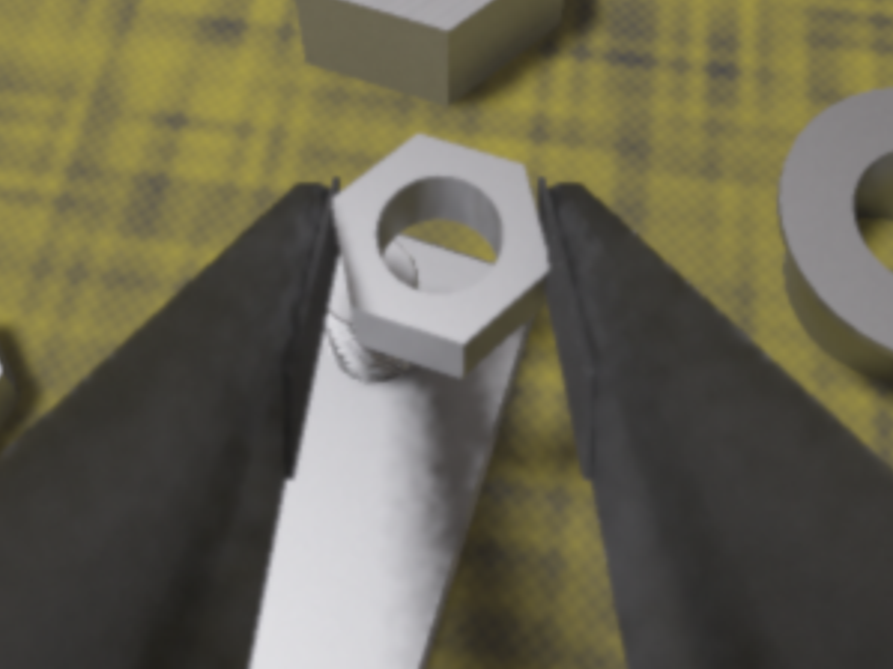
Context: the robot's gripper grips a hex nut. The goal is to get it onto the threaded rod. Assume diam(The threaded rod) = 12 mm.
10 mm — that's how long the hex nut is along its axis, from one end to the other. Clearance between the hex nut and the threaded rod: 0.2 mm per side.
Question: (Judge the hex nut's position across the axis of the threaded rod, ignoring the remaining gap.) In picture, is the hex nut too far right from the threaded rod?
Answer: Yes

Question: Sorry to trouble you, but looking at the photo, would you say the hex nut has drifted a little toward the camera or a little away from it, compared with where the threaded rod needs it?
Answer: toward

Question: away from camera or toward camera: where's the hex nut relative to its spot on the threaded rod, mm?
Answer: toward camera, 6.2 mm
